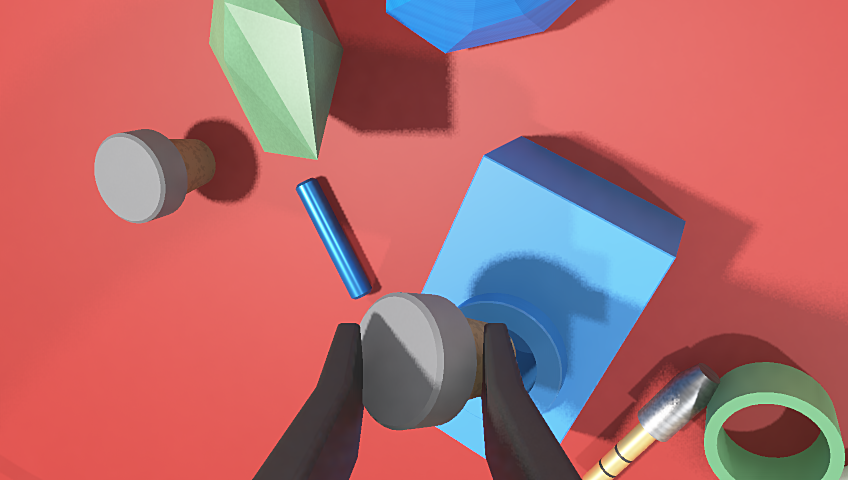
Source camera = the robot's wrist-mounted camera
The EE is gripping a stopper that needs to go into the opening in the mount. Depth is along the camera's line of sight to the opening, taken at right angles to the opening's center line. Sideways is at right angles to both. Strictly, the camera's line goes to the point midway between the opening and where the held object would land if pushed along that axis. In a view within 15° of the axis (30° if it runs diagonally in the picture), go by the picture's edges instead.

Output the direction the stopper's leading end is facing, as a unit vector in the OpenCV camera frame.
[0.70, 0.11, 0.70]
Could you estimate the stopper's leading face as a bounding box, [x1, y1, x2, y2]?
[465, 324, 516, 391]
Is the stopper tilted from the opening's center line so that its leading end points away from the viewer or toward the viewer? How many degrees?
4° away
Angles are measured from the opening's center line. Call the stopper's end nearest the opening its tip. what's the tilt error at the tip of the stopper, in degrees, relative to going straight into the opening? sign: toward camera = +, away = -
-4°
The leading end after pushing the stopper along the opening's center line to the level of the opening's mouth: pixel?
(496, 348)
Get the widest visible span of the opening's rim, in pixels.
87
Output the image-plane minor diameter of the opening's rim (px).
72
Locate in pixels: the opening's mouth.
(495, 364)
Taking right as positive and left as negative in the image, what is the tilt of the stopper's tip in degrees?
30°
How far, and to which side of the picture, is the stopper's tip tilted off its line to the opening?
30° to the right
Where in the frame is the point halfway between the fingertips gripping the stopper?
(422, 362)
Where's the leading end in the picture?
(489, 357)
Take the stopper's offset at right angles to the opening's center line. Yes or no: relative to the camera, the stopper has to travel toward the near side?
No
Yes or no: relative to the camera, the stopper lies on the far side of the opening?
No
